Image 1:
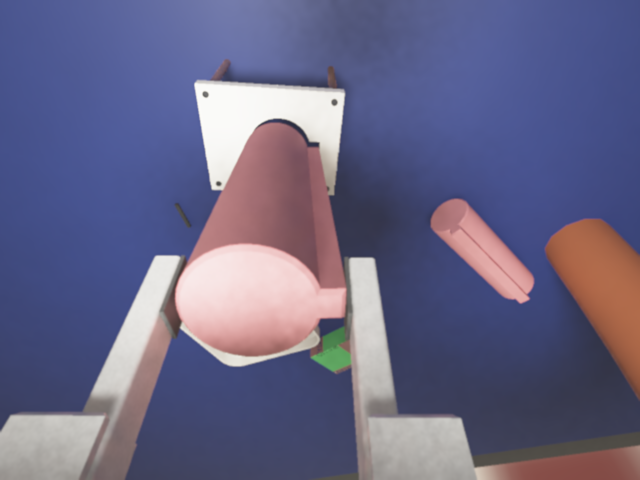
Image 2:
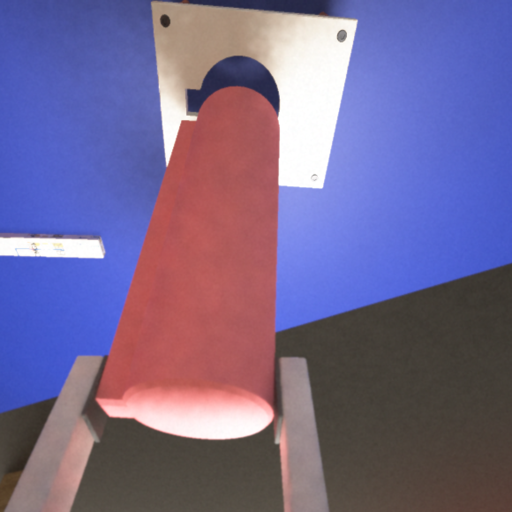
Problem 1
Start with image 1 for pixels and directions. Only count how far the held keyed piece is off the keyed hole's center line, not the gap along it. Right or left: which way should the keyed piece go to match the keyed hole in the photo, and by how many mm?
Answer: Right, 1 mm
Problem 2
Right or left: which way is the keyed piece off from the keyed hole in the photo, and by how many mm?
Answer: Left, 1 mm
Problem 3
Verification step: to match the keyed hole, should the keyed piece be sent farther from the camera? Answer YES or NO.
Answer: YES
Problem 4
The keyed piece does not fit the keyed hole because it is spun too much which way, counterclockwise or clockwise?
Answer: counterclockwise
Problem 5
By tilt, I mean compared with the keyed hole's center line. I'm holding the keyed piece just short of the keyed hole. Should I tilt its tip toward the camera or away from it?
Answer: Toward the camera.
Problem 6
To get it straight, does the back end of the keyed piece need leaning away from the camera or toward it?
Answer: Away from the camera
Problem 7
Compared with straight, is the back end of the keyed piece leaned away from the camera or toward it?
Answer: Toward the camera
